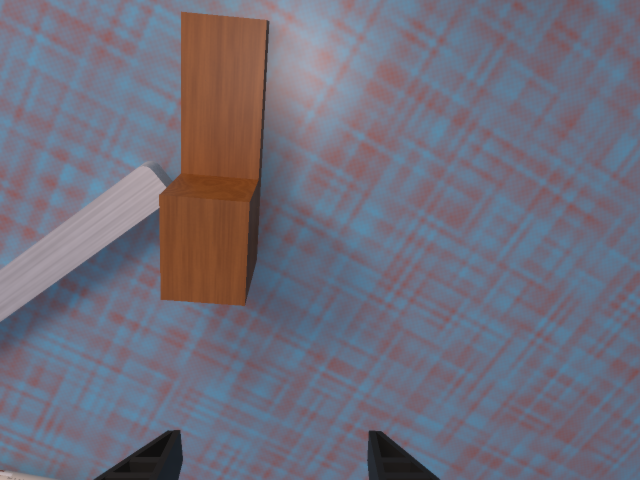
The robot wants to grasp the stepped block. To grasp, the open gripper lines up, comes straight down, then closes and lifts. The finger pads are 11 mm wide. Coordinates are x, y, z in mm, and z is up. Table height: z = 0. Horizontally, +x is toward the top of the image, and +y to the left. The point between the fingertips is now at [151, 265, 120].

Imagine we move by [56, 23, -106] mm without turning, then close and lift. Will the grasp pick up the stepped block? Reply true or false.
true

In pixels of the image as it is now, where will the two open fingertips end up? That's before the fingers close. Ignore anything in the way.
[174, 169] and [296, 170]

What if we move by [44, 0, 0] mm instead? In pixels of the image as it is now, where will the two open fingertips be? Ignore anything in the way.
[166, 307] and [373, 309]
